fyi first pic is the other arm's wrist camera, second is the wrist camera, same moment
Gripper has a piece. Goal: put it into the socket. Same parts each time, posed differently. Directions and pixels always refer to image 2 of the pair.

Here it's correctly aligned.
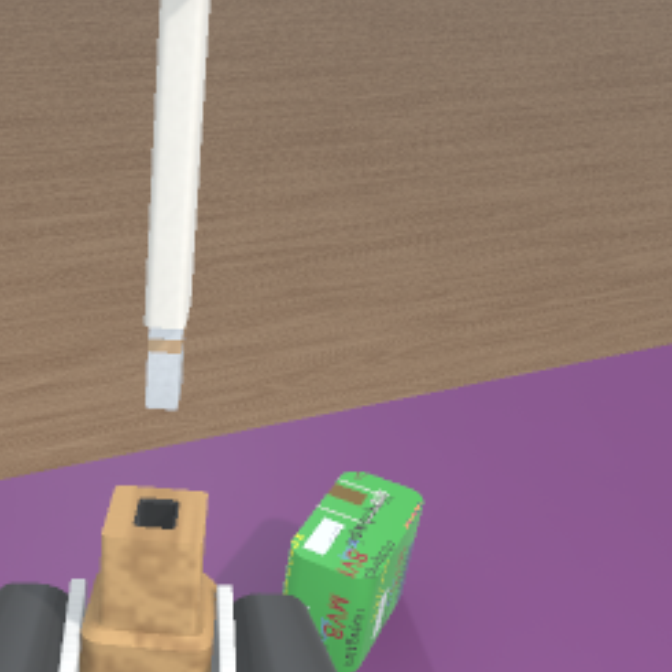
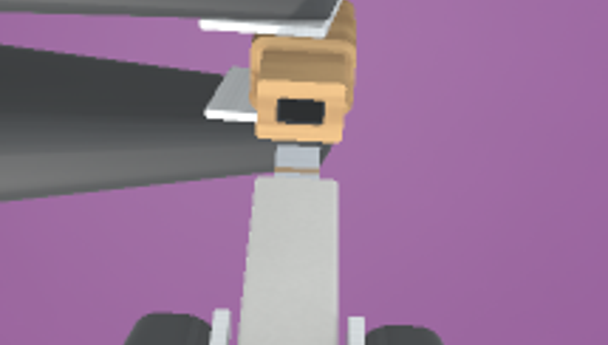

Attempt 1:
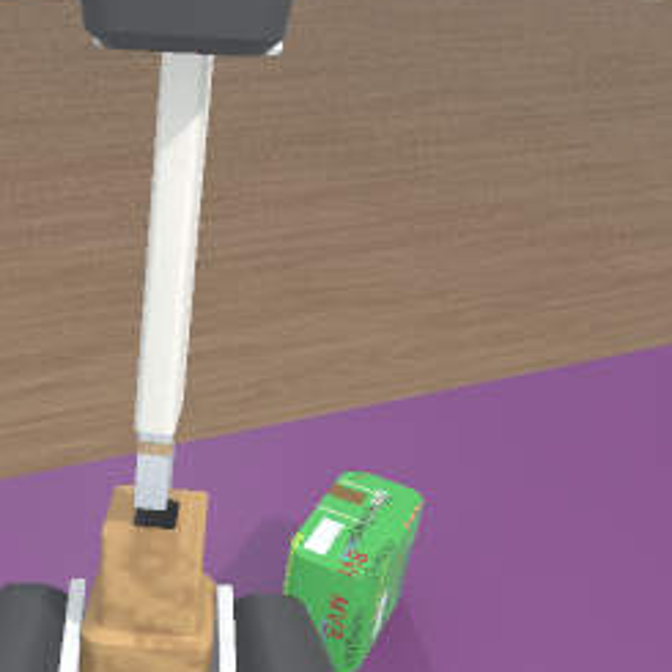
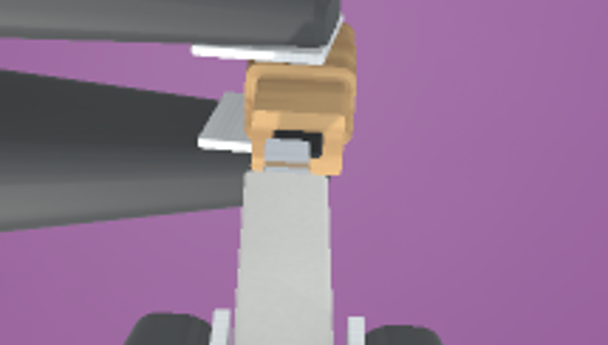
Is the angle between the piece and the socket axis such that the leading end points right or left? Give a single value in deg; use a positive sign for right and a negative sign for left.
-1.6
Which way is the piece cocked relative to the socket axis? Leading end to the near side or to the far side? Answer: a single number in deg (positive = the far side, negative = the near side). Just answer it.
-1.3
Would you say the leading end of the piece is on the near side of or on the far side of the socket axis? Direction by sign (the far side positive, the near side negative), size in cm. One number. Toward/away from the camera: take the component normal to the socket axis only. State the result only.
-0.04
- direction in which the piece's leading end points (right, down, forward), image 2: [-0.01, -0.51, 0.86]

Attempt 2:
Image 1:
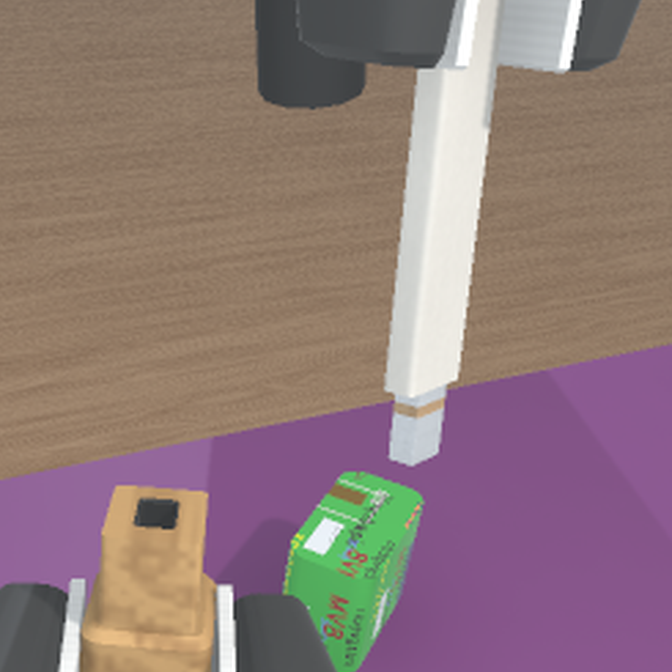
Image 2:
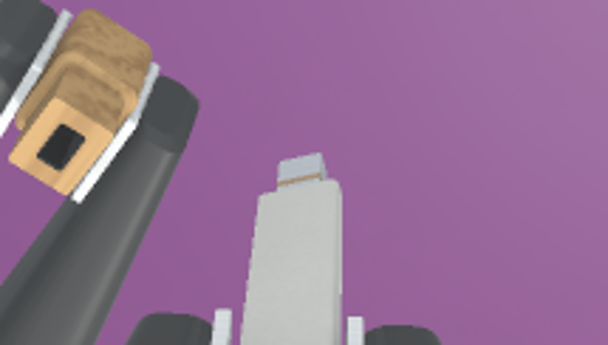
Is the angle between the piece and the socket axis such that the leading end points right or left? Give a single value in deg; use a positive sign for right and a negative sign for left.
0.6
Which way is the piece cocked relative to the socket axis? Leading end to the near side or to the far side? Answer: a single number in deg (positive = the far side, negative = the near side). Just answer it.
1.1
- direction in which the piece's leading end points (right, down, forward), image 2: [0.03, -0.46, 0.89]

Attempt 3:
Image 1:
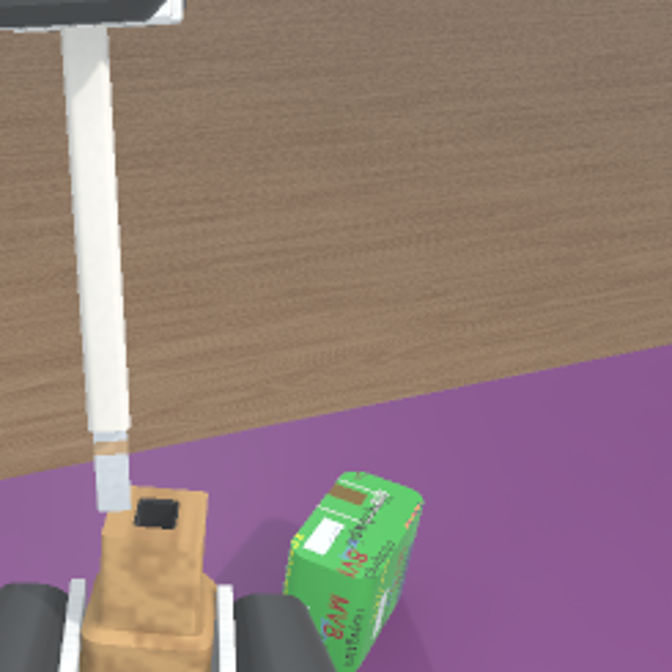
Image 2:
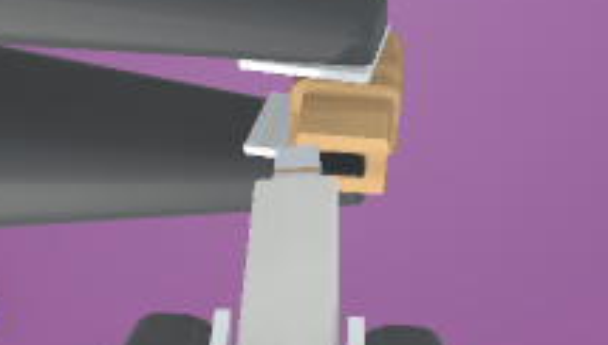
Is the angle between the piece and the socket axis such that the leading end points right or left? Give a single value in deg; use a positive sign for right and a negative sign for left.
-2.1
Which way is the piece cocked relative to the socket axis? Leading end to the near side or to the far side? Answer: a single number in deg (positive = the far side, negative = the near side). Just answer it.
6.0
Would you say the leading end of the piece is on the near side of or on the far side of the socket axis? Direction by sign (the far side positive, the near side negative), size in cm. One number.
-0.32
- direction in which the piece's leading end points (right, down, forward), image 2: [0.02, -0.49, 0.87]

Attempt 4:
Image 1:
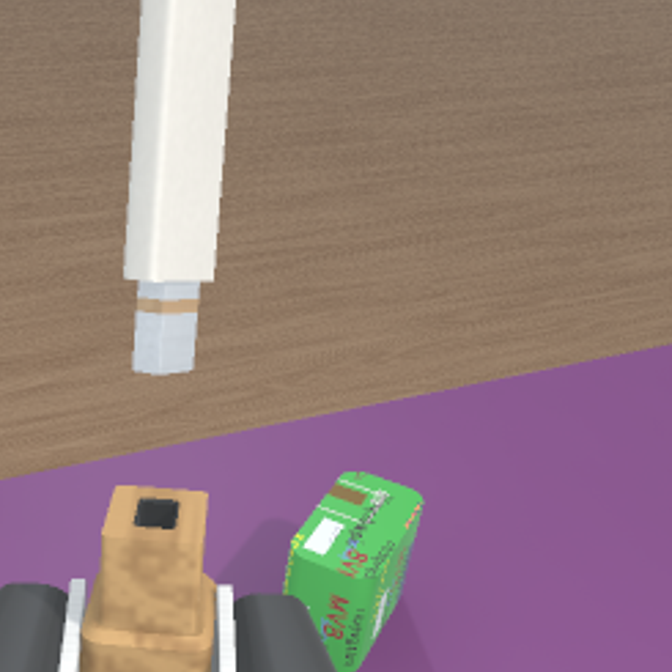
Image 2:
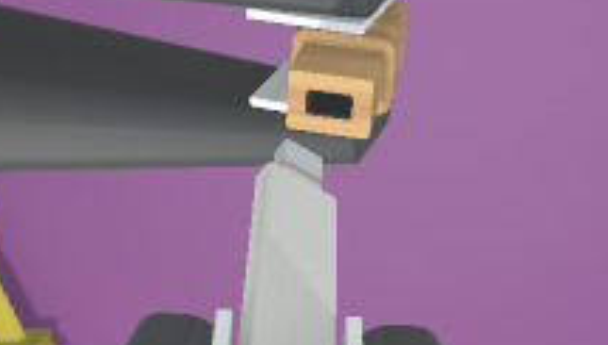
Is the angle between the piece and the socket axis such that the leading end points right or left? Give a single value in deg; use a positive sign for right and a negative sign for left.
-9.8
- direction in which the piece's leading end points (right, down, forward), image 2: [0.02, -0.49, 0.87]
